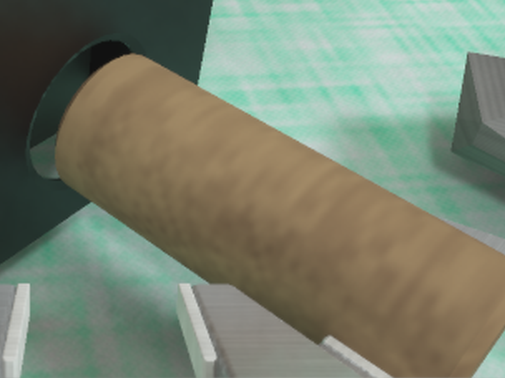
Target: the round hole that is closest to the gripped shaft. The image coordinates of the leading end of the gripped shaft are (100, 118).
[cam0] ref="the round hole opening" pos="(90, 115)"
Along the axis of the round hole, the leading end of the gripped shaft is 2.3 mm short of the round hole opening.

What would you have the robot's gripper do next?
It's lined up and straight, so push it straight in.
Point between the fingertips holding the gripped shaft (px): (371, 291)
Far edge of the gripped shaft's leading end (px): (126, 134)
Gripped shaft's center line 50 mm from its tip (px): (305, 245)
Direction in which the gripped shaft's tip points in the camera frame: [-0.72, -0.50, 0.49]
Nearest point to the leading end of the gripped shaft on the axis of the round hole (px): (98, 119)
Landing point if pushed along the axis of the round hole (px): (93, 113)
